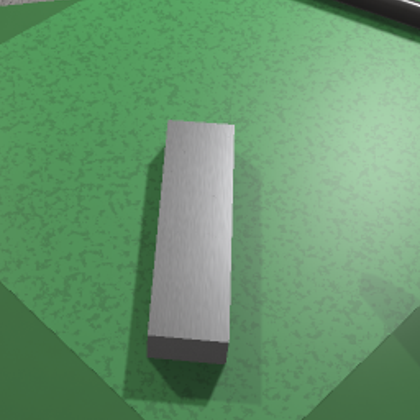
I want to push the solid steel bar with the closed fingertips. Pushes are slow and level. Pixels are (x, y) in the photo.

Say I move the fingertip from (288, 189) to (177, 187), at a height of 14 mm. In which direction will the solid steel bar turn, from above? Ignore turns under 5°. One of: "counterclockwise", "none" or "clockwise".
counterclockwise
